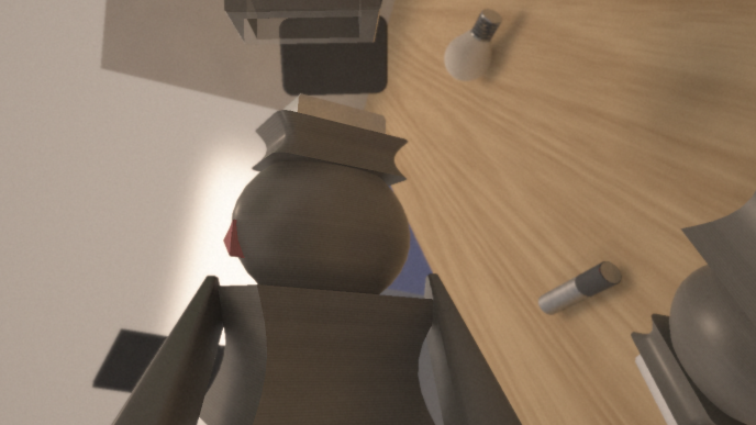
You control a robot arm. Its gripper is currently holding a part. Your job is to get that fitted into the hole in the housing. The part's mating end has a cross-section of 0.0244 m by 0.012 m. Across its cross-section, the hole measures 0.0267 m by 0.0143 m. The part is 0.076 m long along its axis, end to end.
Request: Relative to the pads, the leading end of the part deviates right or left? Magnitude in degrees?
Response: right, 4 degrees
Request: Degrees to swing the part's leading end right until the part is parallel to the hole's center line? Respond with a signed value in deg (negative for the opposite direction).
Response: -5
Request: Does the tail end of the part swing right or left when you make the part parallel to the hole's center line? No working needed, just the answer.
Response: right
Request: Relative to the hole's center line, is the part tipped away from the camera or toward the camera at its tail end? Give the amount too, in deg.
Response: toward, 11 degrees
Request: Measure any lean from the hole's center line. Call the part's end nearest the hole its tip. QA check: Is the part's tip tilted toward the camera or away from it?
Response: The tip is tilted 11° away from the camera.
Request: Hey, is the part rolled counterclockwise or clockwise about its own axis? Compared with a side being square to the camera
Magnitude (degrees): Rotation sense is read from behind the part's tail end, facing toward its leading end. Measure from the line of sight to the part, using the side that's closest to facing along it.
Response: clockwise, 26 degrees
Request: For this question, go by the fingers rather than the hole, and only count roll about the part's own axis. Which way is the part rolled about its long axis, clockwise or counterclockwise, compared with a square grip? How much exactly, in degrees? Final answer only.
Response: clockwise, 28 degrees
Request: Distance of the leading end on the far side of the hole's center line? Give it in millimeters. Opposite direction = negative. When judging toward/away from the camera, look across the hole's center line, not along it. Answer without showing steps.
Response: 5.3
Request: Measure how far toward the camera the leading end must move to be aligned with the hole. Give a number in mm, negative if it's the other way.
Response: 5.3
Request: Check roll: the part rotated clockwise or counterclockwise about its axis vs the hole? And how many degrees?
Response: clockwise, 28 degrees
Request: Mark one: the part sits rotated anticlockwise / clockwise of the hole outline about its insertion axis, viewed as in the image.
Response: clockwise
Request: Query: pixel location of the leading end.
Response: [333, 112]
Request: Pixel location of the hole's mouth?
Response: [306, 28]
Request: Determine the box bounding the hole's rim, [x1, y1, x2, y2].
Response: [246, 16, 361, 39]
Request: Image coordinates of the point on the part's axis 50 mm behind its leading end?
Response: [319, 310]
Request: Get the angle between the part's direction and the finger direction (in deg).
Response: 46 degrees
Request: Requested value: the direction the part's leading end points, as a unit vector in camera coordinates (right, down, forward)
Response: [0.07, -0.98, 0.21]
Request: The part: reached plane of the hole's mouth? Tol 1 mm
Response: no
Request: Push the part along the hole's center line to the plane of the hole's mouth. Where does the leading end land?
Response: [332, 36]
